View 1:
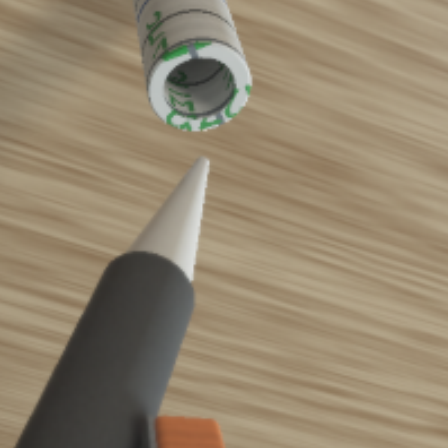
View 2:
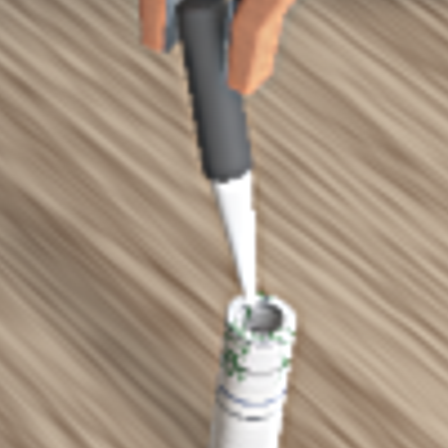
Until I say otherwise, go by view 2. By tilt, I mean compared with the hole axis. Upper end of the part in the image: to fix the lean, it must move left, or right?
right
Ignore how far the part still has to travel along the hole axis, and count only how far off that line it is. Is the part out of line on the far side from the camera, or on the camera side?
On the camera side, 6.9 mm.
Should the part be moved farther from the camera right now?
Yes
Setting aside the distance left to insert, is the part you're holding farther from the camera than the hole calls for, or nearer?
Nearer
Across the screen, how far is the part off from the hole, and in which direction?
2.9 mm to the left
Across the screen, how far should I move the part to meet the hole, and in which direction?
2.9 mm to the right
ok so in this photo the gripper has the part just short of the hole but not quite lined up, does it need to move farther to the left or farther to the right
farther to the right
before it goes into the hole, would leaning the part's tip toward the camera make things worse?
yes
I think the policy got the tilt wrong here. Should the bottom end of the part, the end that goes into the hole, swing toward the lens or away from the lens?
away
